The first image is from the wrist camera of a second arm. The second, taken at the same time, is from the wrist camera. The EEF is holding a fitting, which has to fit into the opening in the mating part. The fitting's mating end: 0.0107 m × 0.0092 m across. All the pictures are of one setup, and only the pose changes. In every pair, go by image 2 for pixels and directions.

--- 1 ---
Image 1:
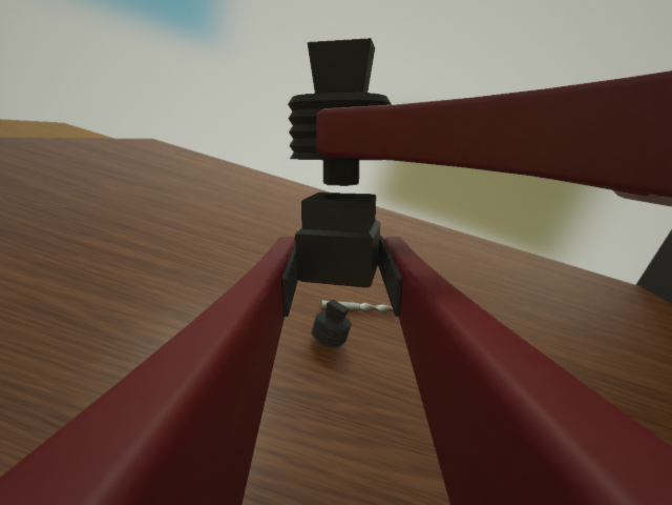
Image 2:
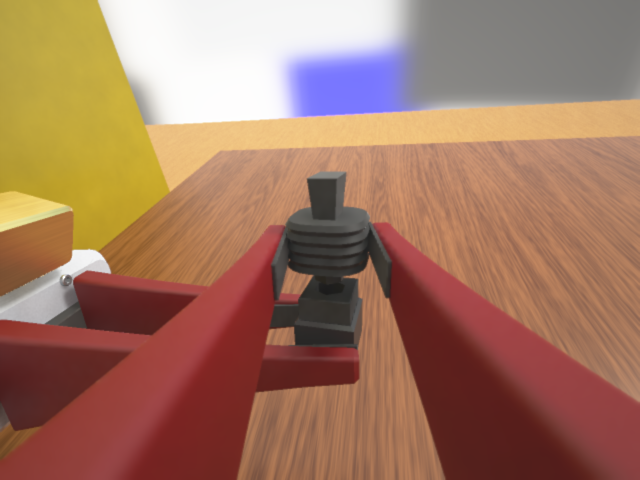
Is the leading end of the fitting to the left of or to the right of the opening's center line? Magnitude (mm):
0 mm

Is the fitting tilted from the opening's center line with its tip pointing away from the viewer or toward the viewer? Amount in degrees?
0 deg

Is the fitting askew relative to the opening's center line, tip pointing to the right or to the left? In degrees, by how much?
0 deg

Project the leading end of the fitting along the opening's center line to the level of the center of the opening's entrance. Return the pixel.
[330, 287]

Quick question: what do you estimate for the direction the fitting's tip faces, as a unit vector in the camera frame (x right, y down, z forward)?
[0.03, 0.95, 0.32]

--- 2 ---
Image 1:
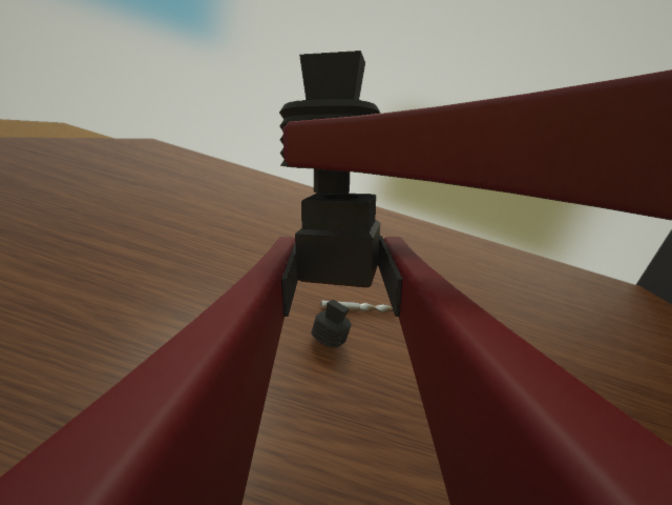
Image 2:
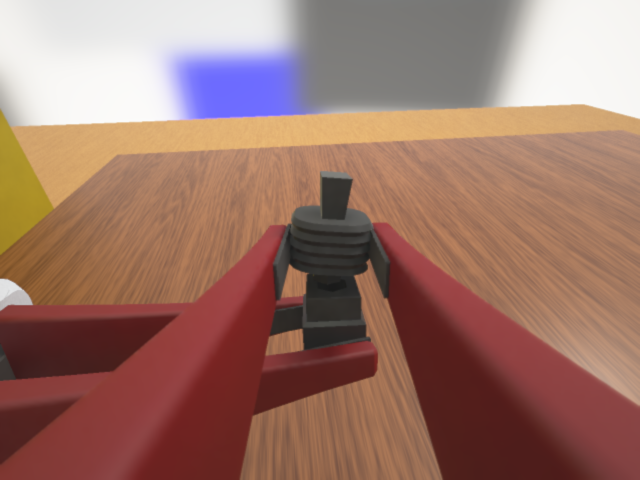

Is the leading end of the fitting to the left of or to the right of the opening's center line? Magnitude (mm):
Left, 2 mm

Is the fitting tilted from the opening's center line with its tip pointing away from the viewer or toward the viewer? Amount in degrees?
Toward, 1 deg

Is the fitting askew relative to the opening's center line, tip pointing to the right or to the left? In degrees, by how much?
Left, 6 deg

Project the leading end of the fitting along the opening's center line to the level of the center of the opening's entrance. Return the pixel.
[326, 281]

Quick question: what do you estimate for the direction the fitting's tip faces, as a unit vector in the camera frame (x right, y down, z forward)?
[-0.07, 0.95, 0.31]

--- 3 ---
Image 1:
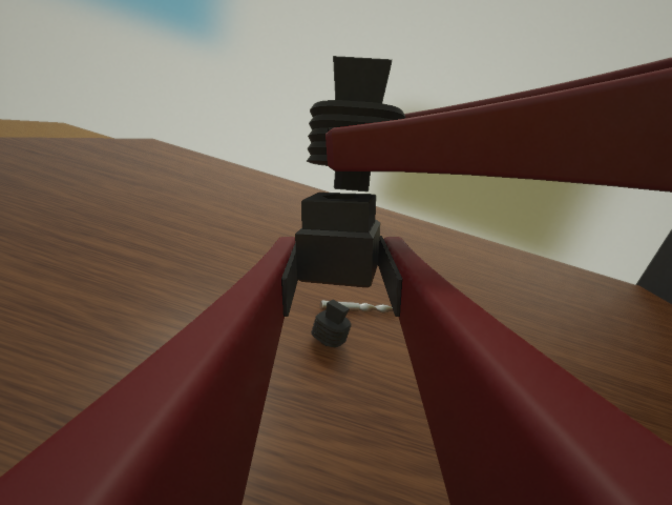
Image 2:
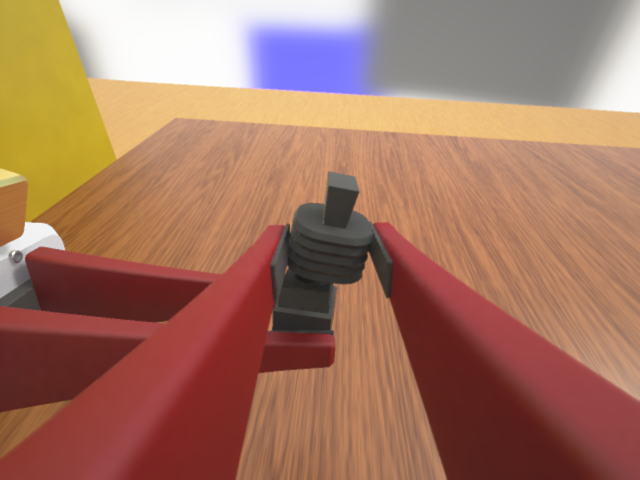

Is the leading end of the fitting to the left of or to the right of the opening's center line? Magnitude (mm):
Right, 4 mm

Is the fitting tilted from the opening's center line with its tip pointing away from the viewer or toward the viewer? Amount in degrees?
Away, 4 deg

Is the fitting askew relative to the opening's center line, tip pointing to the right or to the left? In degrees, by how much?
Left, 7 deg

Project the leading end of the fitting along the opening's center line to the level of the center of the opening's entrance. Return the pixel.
[320, 280]

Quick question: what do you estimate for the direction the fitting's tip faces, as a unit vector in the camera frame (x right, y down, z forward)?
[-0.19, 0.88, 0.44]

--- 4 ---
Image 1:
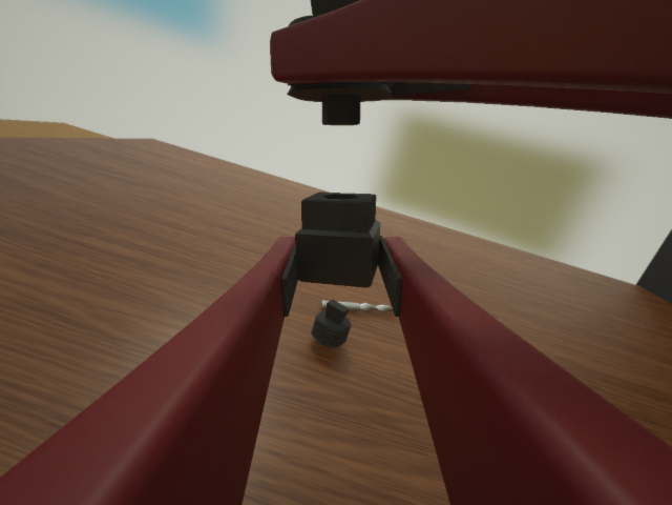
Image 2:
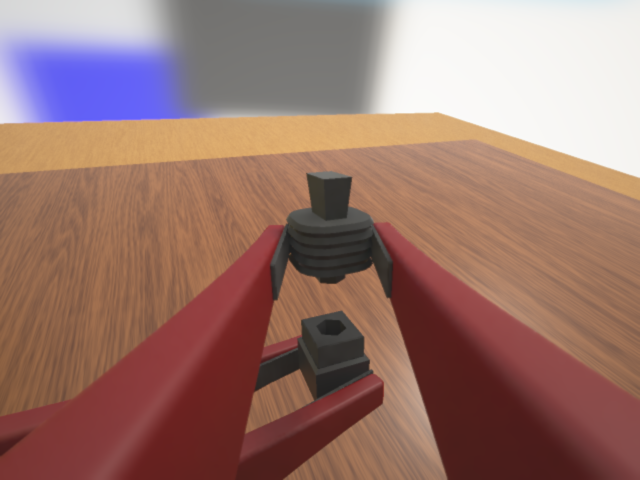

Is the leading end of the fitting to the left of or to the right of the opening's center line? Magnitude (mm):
0 mm

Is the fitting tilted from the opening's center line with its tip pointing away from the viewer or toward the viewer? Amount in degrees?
0 deg

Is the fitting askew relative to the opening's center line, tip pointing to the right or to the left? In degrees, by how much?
0 deg

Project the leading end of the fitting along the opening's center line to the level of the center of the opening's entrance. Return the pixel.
[330, 326]

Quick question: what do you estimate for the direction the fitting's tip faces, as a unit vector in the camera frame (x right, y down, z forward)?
[0.03, 0.95, 0.32]

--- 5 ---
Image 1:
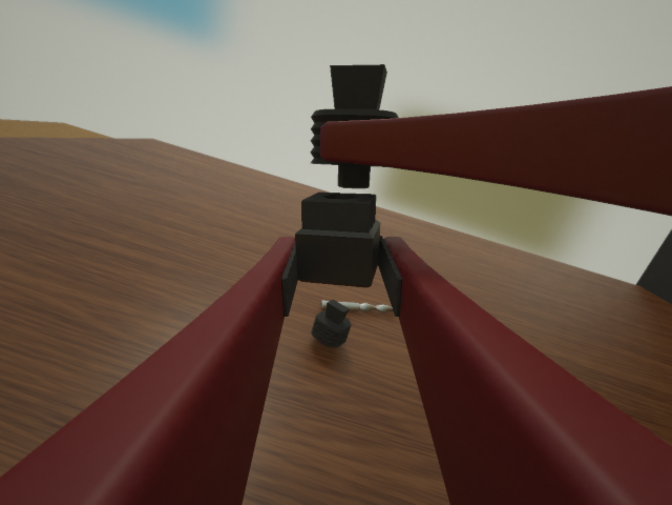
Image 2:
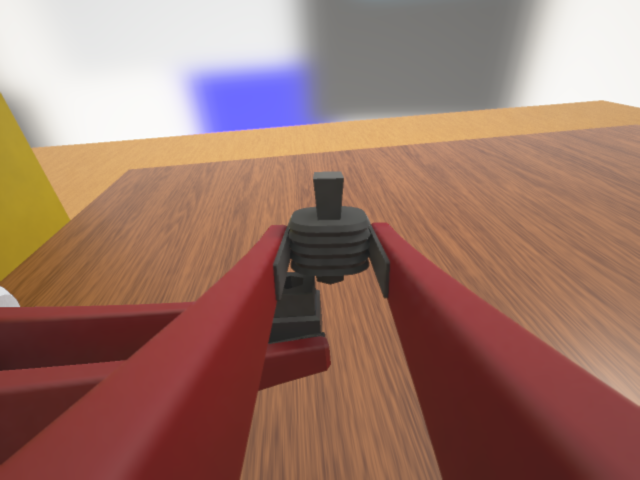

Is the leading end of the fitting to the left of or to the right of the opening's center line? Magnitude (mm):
Right, 14 mm

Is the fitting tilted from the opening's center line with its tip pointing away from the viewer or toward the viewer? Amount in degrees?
Away, 2 deg

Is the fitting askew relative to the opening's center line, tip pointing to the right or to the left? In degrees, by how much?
Left, 2 deg

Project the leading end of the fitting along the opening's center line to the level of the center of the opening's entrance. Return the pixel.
[330, 280]

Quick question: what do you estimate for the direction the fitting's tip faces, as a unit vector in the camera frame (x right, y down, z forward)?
[0.03, 0.95, 0.32]
